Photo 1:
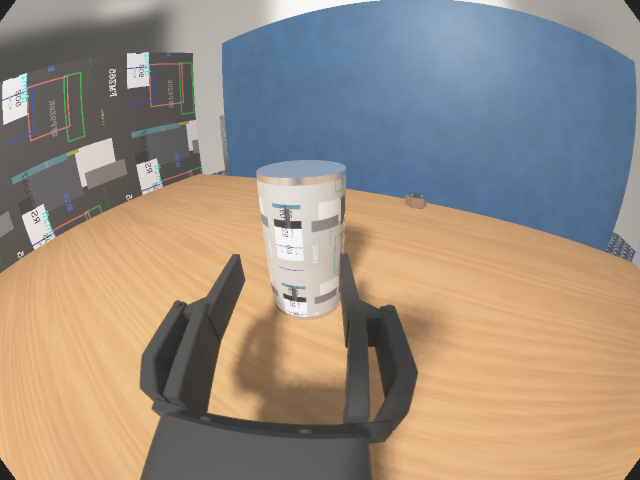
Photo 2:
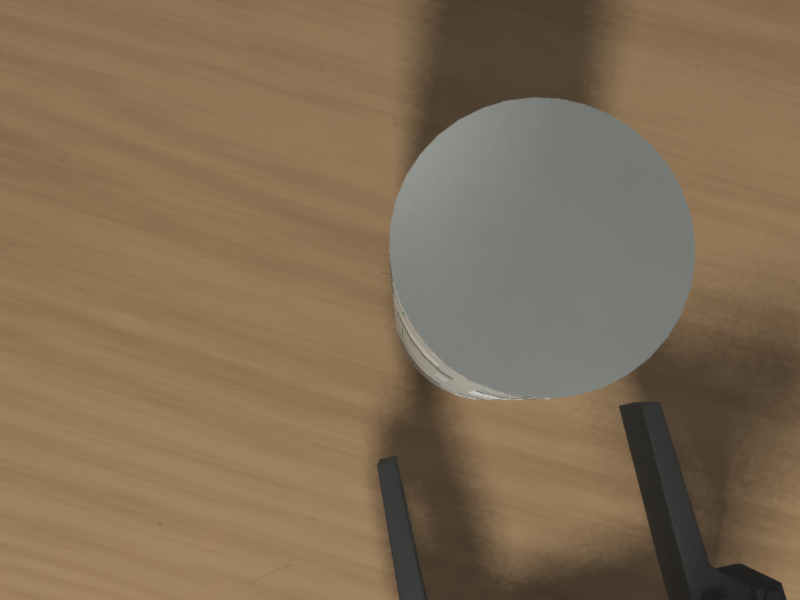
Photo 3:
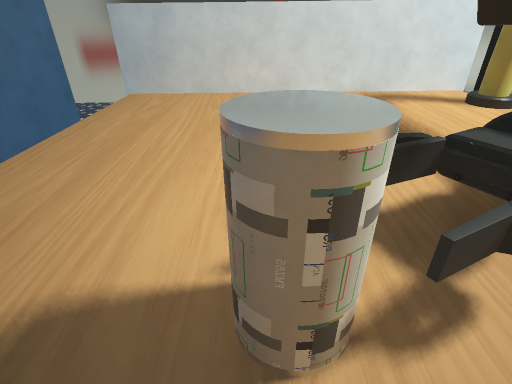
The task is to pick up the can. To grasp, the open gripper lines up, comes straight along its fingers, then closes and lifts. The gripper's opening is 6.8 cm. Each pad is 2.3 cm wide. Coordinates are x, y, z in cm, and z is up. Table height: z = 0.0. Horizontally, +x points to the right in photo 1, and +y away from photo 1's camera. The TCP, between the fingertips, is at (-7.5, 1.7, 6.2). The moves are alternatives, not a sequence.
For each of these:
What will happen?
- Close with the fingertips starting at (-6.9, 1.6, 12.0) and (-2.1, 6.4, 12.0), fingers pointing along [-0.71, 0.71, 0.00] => It slips out as the fingers close.
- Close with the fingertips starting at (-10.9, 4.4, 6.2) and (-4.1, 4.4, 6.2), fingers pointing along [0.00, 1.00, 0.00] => A finger hits the can on the way in.
